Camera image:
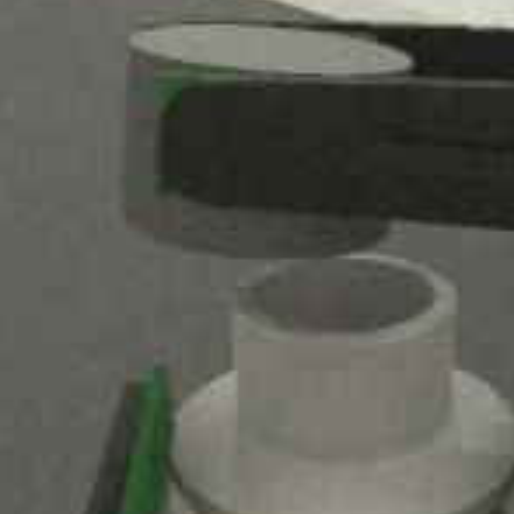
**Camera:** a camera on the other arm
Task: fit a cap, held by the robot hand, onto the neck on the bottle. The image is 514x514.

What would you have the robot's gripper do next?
Swing the cap's tail end 6 deg left and 2 deg closer to the camera, pivoting on its leading end. Shift the cap 10 mm right. Then guide it straight on.
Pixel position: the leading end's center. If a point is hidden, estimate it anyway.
(256, 215)
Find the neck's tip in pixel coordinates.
(343, 292)
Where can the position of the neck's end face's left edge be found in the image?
(235, 295)
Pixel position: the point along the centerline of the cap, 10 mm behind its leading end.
(263, 131)
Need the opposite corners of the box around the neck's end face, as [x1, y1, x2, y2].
[236, 252, 451, 339]
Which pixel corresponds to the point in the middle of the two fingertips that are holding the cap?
(146, 98)
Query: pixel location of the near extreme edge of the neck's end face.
(348, 339)
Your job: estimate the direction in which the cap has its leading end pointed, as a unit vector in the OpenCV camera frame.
[-0.12, 0.90, 0.43]
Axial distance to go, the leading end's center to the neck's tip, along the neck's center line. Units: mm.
10 mm
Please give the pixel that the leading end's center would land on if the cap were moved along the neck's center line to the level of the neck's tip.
(259, 295)
